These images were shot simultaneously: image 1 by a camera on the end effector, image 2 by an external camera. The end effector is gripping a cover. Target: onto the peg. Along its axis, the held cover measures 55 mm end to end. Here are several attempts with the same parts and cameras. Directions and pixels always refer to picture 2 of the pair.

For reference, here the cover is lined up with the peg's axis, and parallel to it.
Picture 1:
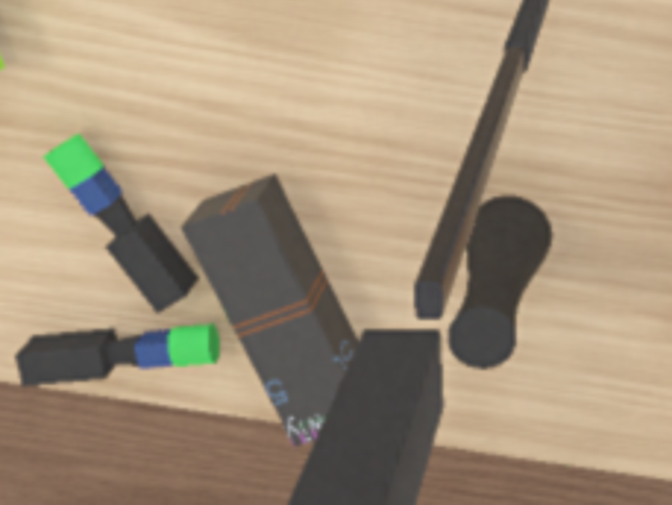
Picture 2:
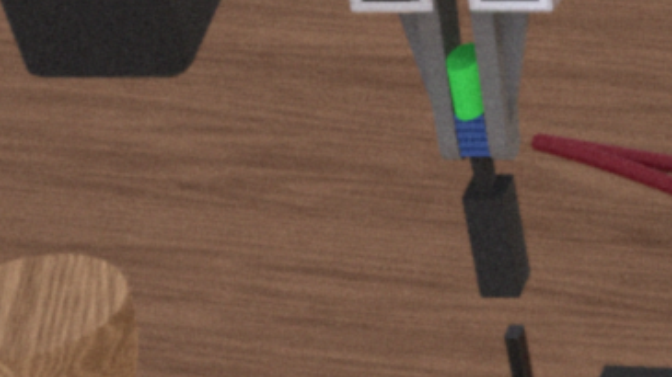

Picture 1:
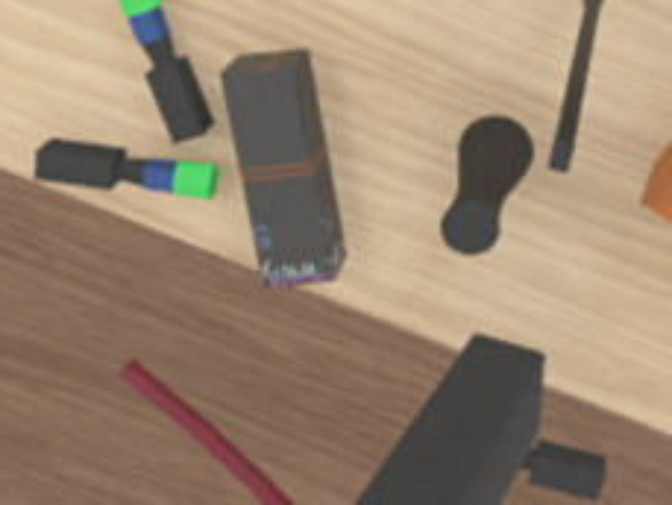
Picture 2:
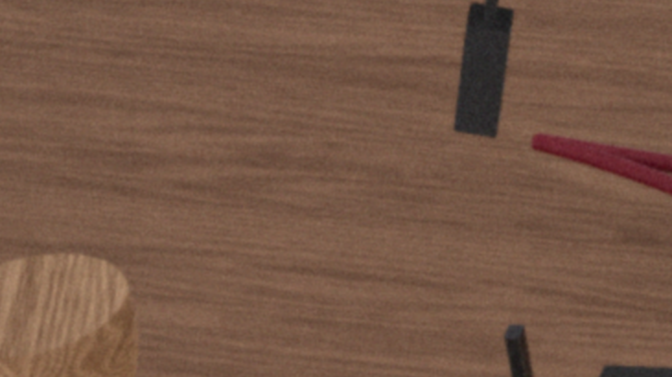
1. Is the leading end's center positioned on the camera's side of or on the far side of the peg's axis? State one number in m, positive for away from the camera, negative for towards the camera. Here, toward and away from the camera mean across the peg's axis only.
-0.002
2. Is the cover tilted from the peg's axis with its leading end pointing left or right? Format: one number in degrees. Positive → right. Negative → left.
-15
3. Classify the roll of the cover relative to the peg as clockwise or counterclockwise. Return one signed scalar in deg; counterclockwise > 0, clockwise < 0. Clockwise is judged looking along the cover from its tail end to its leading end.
+9
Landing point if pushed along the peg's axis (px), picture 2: (516, 336)
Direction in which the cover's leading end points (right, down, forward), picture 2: [-0.19, 0.80, 0.57]
